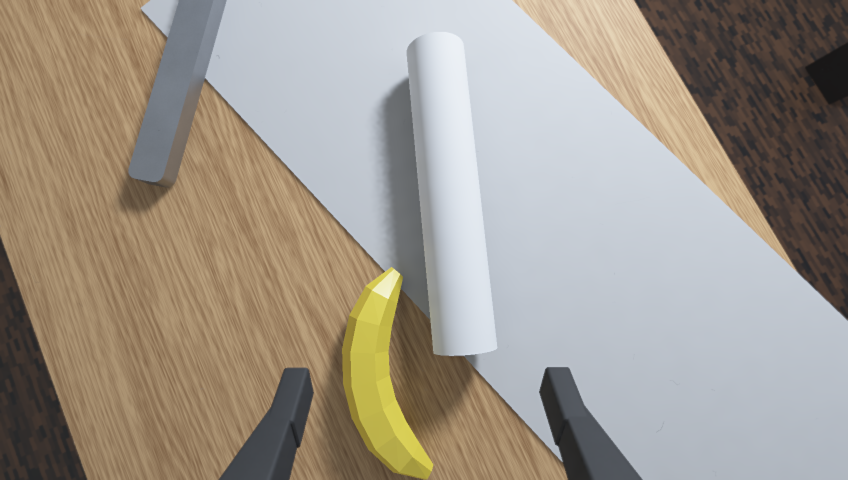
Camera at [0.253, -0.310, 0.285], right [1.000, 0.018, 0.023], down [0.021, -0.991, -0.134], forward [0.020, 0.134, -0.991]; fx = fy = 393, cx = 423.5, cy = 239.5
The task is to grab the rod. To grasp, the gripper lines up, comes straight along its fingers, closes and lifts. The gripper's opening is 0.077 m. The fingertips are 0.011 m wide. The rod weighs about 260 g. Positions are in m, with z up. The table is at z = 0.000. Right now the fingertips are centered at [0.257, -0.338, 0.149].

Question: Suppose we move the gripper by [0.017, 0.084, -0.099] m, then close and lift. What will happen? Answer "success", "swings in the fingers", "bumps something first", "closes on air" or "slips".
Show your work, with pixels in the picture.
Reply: Open fingertips: [390, 202] and [515, 203]
Their height above the table: 0.050 m
Way in: clear.
Between the pads: nothing. They close 0.006 m short of it.
Answer: closes on air

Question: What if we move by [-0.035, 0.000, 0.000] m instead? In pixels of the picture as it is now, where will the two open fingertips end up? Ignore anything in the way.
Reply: [207, 379] and [439, 378]

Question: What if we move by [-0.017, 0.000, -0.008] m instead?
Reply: [268, 375] and [486, 374]

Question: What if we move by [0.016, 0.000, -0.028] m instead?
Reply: [369, 365] and [558, 365]

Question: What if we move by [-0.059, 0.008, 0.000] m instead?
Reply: [134, 352] and [366, 352]
